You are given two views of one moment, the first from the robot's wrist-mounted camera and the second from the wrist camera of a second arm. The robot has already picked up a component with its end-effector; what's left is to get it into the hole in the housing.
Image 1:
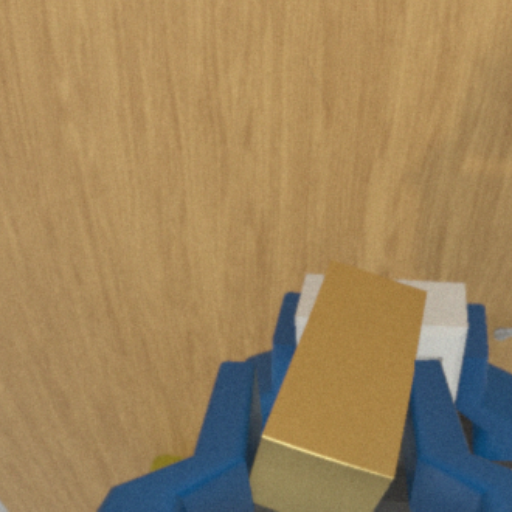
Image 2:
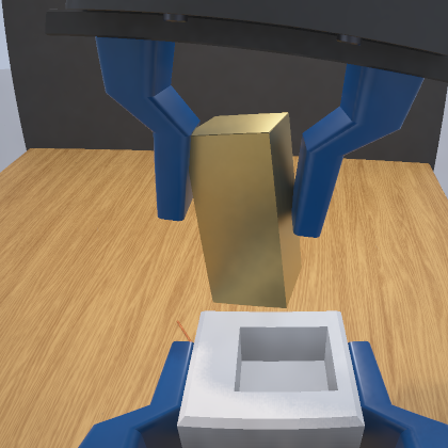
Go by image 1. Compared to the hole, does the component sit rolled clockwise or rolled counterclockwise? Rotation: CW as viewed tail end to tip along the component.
Clockwise
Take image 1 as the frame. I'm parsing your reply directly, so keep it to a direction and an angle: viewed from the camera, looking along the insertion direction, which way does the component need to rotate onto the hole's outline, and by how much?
counterclockwise 14.3°
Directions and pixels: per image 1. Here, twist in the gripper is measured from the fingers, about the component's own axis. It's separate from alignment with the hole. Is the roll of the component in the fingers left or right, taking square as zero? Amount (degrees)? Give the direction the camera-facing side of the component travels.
Right, 14.4 degrees
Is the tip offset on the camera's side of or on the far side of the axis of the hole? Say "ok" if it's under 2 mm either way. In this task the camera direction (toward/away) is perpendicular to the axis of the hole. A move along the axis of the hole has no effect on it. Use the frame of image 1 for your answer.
Camera's side
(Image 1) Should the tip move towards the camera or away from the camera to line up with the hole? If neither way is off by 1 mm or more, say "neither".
Away
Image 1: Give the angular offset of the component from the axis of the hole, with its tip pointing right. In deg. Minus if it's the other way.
5.6
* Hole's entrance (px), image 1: (391, 386)
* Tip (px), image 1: (365, 310)
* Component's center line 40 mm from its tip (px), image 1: (323, 456)
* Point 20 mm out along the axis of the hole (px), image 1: (386, 451)
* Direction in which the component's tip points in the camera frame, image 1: [0.22, -0.42, 0.88]
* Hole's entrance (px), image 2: (285, 357)
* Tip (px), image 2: (259, 284)
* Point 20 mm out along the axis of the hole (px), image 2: (286, 290)
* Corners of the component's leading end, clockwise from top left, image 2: (236, 264), (301, 267), (286, 308), (213, 302)
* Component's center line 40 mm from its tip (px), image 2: (242, 151)
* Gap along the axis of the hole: 2.9 mm
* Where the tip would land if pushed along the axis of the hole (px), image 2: (259, 292)
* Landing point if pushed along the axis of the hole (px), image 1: (366, 302)
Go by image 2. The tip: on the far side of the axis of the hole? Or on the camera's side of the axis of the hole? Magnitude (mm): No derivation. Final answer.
Far side, 27.3 mm
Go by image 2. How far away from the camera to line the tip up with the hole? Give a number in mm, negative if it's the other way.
-27.3
